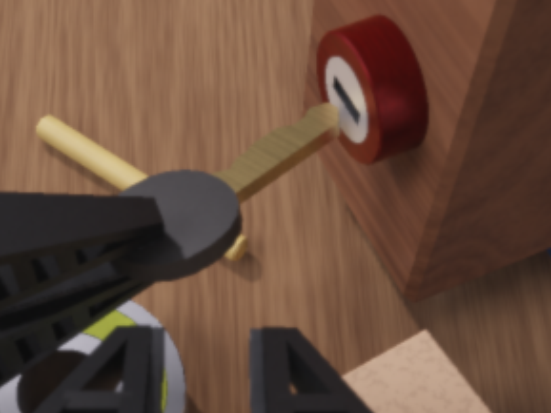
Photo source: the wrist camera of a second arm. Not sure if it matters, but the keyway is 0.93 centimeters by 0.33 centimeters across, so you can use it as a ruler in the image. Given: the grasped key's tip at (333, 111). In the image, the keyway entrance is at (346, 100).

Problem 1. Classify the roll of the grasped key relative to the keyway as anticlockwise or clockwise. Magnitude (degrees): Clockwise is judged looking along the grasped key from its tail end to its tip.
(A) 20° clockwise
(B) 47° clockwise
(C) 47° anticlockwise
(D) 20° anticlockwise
D
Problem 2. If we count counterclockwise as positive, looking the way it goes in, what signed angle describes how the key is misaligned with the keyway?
20°
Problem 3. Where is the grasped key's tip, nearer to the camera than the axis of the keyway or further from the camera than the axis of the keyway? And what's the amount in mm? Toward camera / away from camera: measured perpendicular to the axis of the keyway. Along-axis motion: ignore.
Further, 5.1 mm
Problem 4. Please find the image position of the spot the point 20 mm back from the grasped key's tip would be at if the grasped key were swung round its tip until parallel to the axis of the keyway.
(227, 150)
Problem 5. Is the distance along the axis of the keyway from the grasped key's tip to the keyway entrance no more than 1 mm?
Yes
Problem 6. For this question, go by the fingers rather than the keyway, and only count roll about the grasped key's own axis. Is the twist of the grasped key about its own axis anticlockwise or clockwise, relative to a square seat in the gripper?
Anticlockwise
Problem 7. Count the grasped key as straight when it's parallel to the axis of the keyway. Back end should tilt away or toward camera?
away
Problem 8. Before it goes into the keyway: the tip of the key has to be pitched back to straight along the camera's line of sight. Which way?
Toward the lens
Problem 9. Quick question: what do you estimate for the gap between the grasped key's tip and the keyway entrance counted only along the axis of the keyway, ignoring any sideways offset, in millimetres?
0.8 mm
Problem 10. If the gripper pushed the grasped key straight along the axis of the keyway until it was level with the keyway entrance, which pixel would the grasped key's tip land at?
(337, 109)
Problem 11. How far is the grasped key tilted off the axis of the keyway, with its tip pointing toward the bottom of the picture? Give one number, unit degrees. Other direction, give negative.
-12
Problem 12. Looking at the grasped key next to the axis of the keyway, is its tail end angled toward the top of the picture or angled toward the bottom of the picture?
Down
